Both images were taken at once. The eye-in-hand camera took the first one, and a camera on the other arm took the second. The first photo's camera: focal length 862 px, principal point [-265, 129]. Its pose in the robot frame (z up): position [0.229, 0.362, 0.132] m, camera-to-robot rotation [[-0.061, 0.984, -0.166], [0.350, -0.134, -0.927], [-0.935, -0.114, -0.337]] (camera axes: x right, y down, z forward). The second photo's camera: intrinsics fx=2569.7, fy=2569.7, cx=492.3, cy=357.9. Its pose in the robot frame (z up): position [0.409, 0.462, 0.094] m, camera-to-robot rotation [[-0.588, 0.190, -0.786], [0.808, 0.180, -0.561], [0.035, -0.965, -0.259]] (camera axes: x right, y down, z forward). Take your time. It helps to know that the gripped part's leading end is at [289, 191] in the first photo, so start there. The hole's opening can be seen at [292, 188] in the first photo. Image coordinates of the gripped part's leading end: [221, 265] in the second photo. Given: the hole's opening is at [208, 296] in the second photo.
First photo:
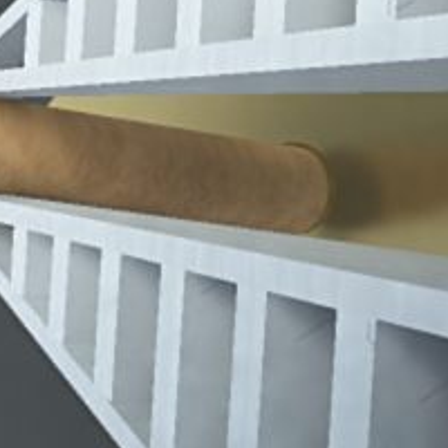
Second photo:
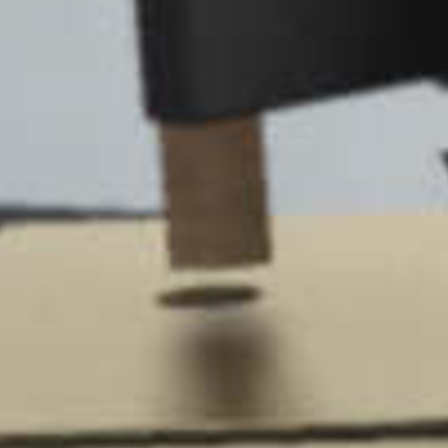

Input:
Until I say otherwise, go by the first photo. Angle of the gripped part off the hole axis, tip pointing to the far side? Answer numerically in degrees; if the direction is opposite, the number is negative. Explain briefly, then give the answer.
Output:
If it were straight, the gripped part would be seen about 41° from end-on
It's seen about 47° from end-on
Its tail end leans 47 - 41 = 6° to the far side, so its tip points to the near side
Answer: -6
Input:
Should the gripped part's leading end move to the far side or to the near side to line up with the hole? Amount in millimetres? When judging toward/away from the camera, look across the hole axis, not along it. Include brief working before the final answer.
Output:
The first photo: tip at [289, 191], hole at [292, 188]
The second photo: tip at [221, 265], hole at [208, 296]
Let g be the gap along the axis, d the offset away from the first photo's camera, and s the offset downward in the first photo
s ≈ 0.4 mm
In the first photo it looks 0.3 mm out along the axis: 0.66 g + 0.75 d = 0.3
In the second photo it looks 3.1 mm out along the axis: 0.97 g + 0.17 d - 0.14 s = 3.1
Solving: g = 3.8 mm, d = -2.9 mm
Answer: 2.9 mm to the far side
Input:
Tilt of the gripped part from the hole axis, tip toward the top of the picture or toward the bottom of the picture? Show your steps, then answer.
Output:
Tip at [289, 191]
30 mm back along its center line: [64, 157]
If it were straight, that would be at [78, 180]
The difference has a component of 23.1 px toward the top of the picture
At about 8.86 px/mm, that's 23.1 / 8.86 = 2.6 mm
Its tail end leans asin(2.6 / 30) = 5° that way, so its tip points toward the bottom of the picture
Answer: down
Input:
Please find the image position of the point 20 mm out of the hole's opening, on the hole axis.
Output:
[160, 181]
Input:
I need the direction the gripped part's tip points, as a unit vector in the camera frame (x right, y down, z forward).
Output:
[0.97, 0.14, 0.18]
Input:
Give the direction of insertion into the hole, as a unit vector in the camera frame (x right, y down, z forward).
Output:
[0.96, 0.06, 0.28]
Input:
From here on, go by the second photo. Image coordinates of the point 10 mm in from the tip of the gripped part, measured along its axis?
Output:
[213, 169]
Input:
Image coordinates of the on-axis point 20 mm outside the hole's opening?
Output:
[193, 107]
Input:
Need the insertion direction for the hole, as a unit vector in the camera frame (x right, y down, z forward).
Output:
[0.05, 0.97, 0.25]
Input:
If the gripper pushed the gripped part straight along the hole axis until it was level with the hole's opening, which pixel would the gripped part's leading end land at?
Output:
[223, 300]
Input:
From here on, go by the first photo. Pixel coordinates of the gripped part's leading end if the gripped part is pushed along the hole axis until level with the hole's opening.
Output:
[313, 192]
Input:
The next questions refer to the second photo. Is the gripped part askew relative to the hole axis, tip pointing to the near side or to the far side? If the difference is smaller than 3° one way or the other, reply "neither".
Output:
near side
